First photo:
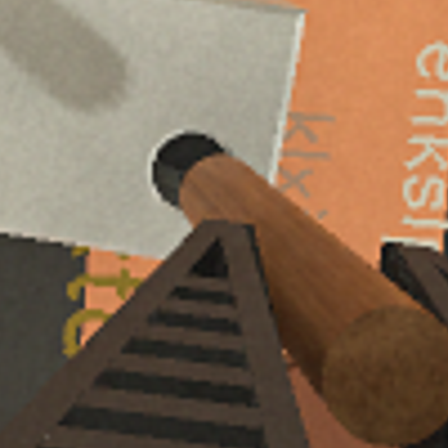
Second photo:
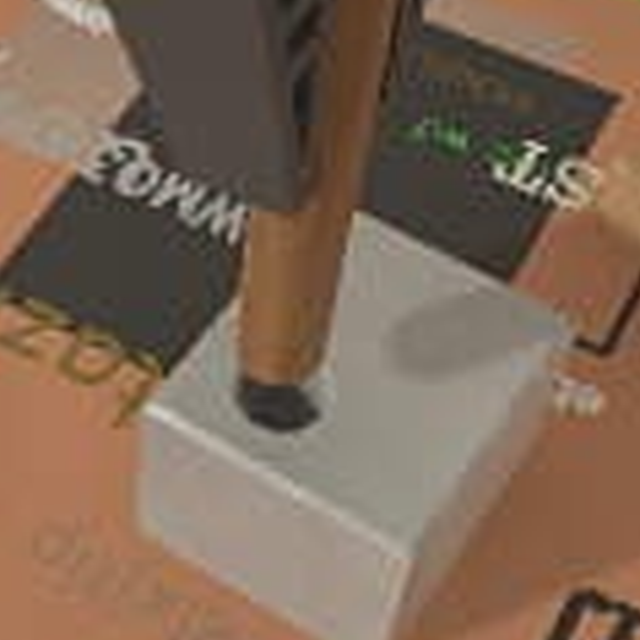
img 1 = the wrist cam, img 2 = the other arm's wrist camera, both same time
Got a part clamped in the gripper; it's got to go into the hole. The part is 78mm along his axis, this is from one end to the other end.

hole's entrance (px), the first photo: (192, 173)
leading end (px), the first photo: (220, 195)
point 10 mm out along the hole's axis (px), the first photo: (195, 186)
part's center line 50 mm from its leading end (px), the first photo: (306, 286)
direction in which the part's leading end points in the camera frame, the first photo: [-0.07, -0.07, 0.99]
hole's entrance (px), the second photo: (283, 391)
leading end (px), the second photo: (280, 346)
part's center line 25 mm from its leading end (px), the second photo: (297, 234)
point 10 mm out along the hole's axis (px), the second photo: (290, 346)
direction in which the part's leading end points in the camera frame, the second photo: [0.03, 0.44, 0.90]
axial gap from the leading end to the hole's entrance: 1.37 cm
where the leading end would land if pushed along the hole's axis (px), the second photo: (271, 408)
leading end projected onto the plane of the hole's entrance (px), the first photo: (213, 175)
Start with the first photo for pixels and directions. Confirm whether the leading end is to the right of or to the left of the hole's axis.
right
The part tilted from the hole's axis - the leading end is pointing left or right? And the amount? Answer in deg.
left, 6 degrees
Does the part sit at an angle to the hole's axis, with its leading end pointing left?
yes
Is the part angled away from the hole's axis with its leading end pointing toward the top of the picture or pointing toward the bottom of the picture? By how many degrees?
down, 2 degrees
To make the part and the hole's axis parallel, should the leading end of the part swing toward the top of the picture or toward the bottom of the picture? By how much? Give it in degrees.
up, 2 degrees
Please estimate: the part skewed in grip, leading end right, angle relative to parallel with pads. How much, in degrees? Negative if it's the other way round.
-6
